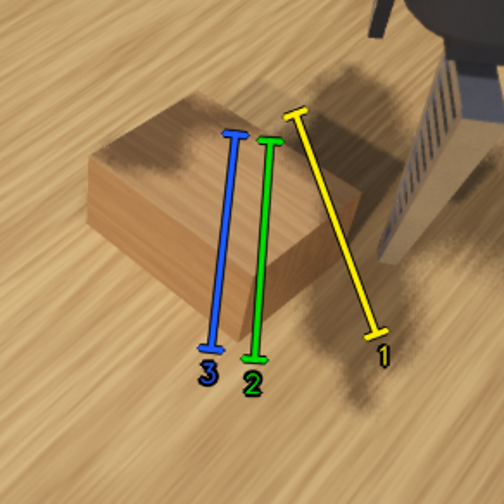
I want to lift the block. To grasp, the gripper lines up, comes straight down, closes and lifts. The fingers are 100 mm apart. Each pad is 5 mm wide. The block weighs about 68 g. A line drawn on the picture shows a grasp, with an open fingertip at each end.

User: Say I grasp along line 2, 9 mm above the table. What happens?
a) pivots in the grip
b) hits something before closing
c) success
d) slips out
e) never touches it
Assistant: d
